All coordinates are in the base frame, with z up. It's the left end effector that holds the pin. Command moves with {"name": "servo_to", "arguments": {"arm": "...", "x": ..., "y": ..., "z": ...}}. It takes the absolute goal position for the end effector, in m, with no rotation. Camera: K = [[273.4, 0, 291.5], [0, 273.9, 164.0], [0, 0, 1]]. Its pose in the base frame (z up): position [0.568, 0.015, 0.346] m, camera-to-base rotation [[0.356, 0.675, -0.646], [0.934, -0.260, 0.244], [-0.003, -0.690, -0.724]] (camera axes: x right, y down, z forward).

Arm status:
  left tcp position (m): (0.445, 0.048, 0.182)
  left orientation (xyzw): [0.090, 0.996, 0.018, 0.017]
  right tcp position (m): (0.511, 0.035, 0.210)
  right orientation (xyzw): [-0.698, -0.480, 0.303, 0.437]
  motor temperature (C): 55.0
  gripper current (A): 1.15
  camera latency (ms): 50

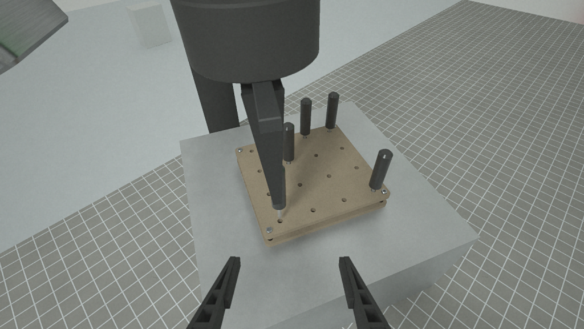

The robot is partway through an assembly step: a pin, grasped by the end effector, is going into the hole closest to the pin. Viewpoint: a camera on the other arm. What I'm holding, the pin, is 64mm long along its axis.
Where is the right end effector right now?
(0.511, 0.035, 0.210)
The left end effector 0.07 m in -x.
{"name": "servo_to", "arguments": {"arm": "left", "x": 0.375, "y": 0.048, "z": 0.182}}
